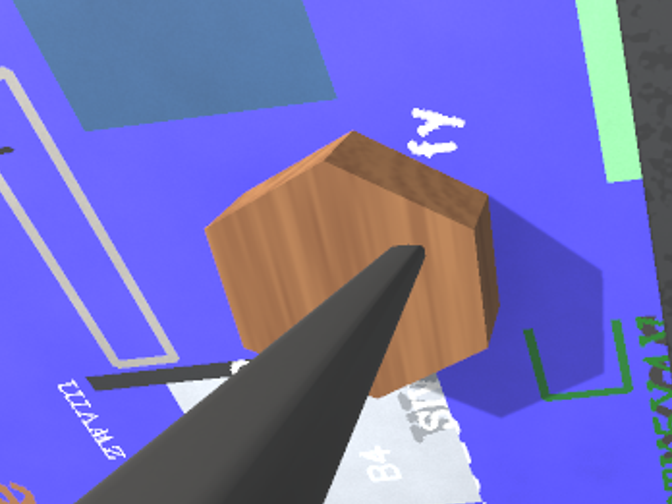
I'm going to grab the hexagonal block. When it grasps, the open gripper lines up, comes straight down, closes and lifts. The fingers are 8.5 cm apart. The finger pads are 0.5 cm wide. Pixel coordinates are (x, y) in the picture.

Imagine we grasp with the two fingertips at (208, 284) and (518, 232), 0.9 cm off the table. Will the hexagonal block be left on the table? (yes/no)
no
